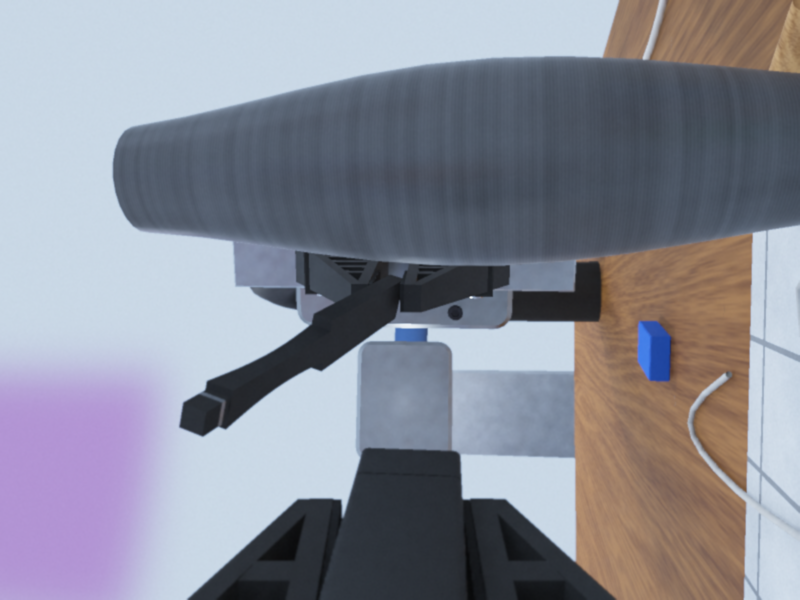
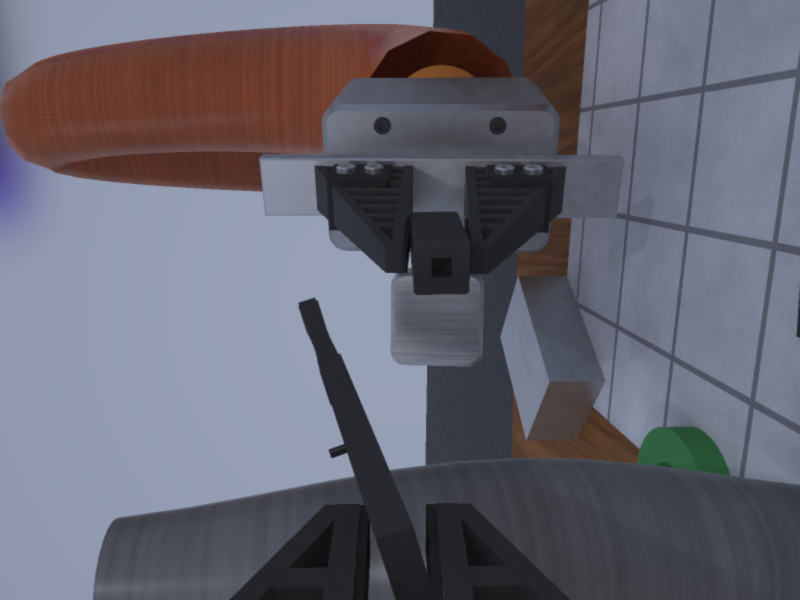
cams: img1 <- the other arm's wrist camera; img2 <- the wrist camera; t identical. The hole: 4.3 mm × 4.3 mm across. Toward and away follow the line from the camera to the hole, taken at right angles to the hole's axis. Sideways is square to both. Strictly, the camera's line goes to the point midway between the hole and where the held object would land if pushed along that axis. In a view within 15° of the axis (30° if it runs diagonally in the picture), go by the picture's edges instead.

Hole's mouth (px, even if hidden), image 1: [410, 494]
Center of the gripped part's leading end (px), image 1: [192, 420]
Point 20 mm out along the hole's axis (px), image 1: [417, 431]
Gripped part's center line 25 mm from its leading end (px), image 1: [280, 365]
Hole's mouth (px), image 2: [441, 267]
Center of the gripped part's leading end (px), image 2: [308, 307]
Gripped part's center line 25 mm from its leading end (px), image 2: [325, 351]
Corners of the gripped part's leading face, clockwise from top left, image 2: [298, 302], [314, 297], [319, 312], [303, 318]
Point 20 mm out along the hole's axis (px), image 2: [448, 297]
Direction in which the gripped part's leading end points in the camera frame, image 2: [-0.24, -0.31, 0.92]
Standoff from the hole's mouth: 3.7 mm
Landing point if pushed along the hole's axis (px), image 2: [310, 301]
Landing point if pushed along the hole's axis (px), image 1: [181, 431]
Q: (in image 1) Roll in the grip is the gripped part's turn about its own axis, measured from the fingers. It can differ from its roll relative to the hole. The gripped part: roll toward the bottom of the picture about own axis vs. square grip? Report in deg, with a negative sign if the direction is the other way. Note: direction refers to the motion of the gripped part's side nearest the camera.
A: 14
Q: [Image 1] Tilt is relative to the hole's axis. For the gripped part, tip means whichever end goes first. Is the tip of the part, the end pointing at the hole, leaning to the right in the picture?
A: No
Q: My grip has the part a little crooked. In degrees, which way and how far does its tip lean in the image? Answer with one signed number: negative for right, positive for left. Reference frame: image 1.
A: 12°
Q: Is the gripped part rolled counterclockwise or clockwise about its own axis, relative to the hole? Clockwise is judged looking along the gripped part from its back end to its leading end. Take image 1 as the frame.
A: Counterclockwise
